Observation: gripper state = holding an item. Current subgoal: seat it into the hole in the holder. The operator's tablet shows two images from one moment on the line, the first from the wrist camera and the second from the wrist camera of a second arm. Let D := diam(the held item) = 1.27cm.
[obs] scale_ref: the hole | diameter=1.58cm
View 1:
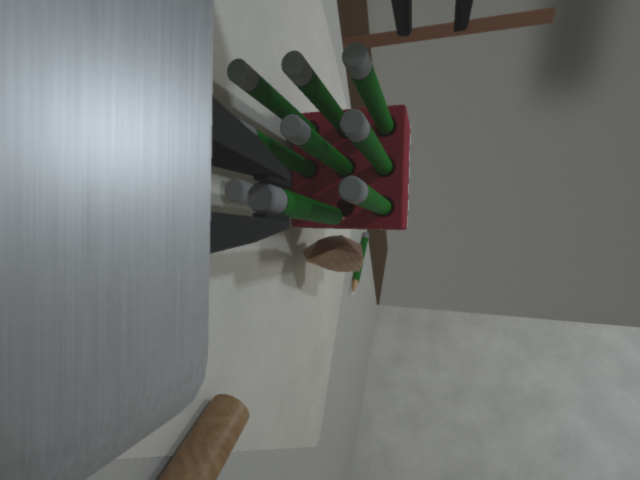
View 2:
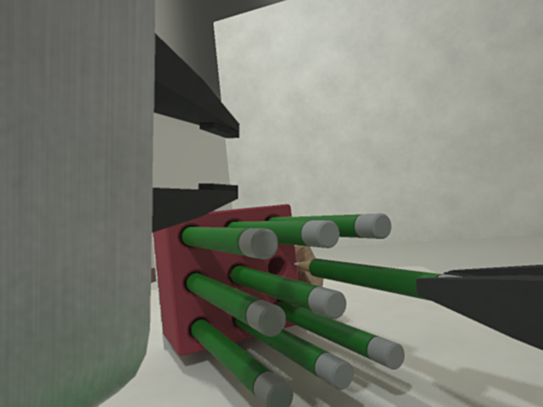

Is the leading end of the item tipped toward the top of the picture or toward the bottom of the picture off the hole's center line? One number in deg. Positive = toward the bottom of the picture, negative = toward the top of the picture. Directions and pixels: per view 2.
0
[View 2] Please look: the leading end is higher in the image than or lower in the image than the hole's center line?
Higher
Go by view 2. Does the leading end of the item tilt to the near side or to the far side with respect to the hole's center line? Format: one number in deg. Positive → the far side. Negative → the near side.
1
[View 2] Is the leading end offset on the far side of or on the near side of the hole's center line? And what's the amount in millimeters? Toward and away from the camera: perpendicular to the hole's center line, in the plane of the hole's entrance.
Far side, 8.9 mm
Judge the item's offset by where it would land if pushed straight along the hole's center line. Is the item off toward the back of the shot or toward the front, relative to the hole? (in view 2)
Toward the back
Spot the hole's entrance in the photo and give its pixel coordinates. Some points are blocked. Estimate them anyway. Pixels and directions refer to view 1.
[344, 206]
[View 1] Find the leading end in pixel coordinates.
[343, 218]
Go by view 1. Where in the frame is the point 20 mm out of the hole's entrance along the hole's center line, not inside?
[338, 204]
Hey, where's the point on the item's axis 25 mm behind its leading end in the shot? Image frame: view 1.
[335, 216]
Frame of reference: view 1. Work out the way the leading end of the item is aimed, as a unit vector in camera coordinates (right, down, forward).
[0.29, 0.00, 0.96]
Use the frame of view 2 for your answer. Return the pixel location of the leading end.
[295, 264]
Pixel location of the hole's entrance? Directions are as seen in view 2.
[278, 267]
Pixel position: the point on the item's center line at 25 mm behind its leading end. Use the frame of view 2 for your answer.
[312, 266]
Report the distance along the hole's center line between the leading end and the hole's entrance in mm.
9.1 mm
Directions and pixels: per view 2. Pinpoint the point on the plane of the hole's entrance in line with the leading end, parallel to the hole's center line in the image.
[289, 262]
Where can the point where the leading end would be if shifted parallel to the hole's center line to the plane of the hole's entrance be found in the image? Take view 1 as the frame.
[346, 219]
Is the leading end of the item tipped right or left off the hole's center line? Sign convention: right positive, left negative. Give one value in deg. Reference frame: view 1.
-1
